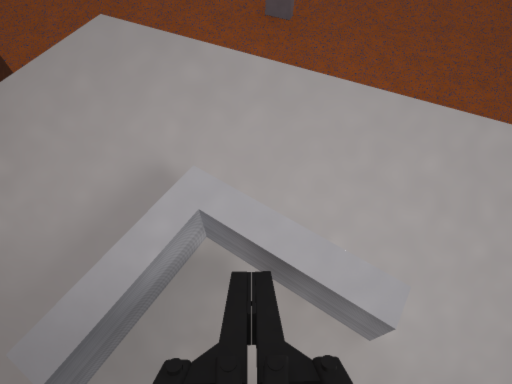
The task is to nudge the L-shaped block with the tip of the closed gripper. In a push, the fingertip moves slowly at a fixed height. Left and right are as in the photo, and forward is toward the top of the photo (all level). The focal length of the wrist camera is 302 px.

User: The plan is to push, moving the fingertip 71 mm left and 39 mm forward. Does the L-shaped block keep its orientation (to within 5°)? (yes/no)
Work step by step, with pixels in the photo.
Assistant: The push goes from (251, 286) to (111, 209).
In the photo, it goes mostly left.
The center of mass is at (215, 262).
The push's line passes through the center of mass.
Pushing left, through the center of mass, slides it with almost no turn.
Answer: yes
